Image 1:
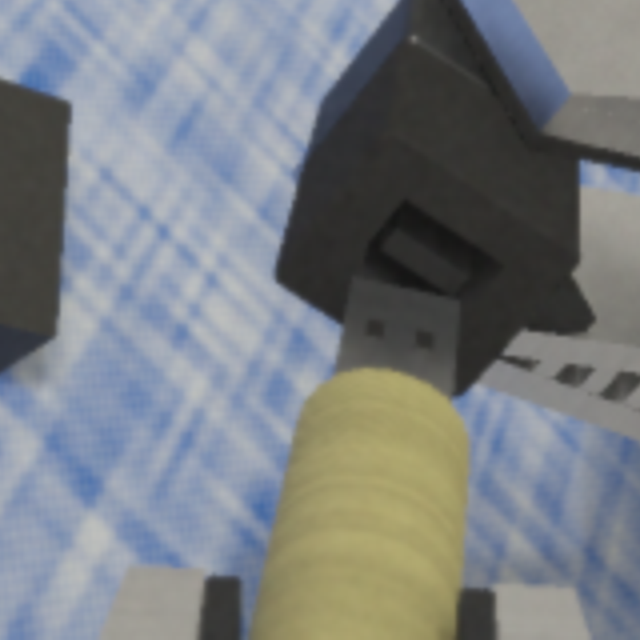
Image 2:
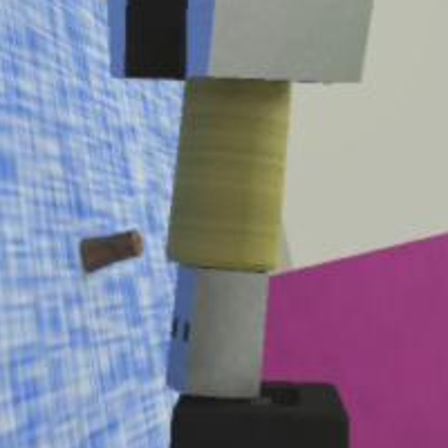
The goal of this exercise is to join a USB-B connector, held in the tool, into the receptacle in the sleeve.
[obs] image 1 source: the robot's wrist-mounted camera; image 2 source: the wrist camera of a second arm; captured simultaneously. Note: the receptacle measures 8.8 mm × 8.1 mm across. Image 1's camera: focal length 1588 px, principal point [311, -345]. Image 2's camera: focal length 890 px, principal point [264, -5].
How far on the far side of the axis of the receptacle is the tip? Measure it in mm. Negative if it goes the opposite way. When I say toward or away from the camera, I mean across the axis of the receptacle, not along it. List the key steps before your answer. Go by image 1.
Image 1: tip at [398, 329], receptacle at [423, 269]
Image 2: tip at [208, 392], receptacle at [260, 395]
Let g be the gap along the axis, d the offset away from image 1's camera, and s the offset to the right in image 1
s ≈ -1.2 mm
In image 1 it looks 4.4 mm out along the axis: 0.6 g + 0.8 d + 0.01 s = 4.4
In image 2 it looks 0.1 mm out along the axis: 0.98 g - 0.08 d - 0.16 s = 0.1
Solving: g = 0.3 mm, d = 5.3 mm
Answer: +5.3
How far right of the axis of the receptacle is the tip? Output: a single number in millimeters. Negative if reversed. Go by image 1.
-1.2
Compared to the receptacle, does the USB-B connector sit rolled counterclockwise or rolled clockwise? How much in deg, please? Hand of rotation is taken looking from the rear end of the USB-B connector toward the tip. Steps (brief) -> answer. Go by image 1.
Across its tip, its midline runs from [345, 317] to [452, 342]
Matched to the receptacle, that would run from [353, 299] to [443, 360]
So it's rolled about 25° counterclockwise
Answer: Counterclockwise, 25°
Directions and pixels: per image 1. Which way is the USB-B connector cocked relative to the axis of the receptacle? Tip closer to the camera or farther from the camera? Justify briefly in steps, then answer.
Tip at [398, 329]
20 mm back along its center line: [369, 529]
If it were straight, that would be at [366, 546]
The difference has a component of 17.1 px closer to the camera
At about 13.17 px/mm, that's 17.1 / 13.17 = 1.3 mm
Its rear end leans asin(1.3 / 20) = 4° that way, so its tip points farther from the camera
Answer: Farther
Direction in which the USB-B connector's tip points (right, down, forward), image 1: [0.14, -0.20, 0.97]
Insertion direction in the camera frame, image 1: [0.15, -0.26, 0.95]
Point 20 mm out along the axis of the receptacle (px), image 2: [266, 191]
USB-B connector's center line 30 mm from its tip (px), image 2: [237, 92]
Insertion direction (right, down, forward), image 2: [-0.03, 0.97, -0.24]
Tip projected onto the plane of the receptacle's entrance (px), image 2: [208, 396]
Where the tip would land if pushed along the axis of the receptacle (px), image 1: [399, 326]
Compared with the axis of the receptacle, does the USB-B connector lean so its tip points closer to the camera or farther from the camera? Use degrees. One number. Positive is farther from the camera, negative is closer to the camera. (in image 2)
-1
